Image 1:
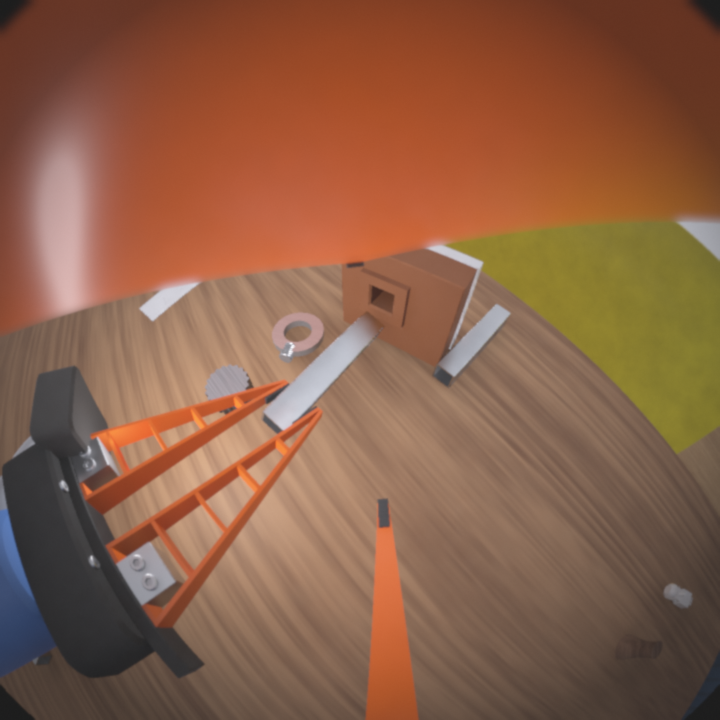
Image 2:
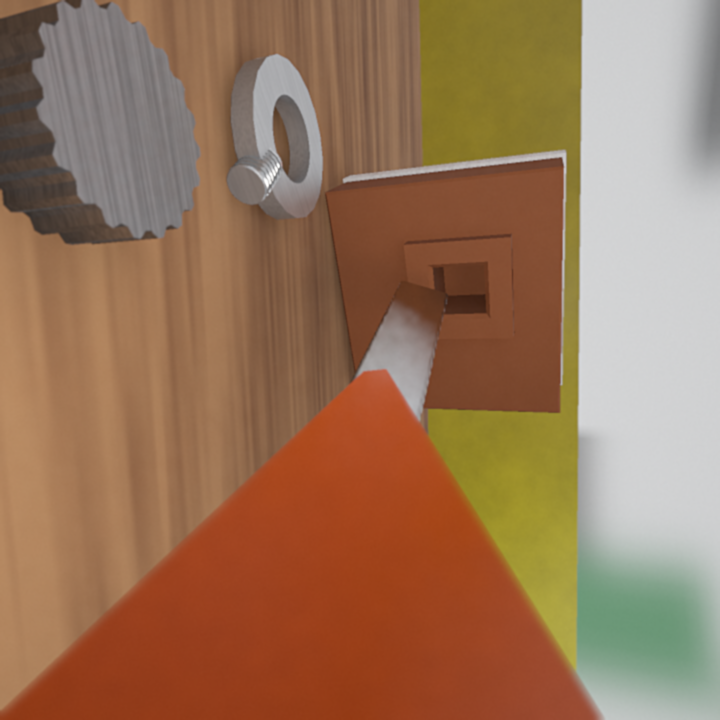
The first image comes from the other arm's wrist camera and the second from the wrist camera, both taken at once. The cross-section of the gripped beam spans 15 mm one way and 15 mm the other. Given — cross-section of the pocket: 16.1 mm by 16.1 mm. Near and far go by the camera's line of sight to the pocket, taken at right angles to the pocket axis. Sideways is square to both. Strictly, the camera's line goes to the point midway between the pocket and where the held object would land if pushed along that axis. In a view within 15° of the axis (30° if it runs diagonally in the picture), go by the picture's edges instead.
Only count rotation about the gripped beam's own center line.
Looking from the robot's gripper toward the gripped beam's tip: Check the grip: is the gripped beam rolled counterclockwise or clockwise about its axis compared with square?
clockwise
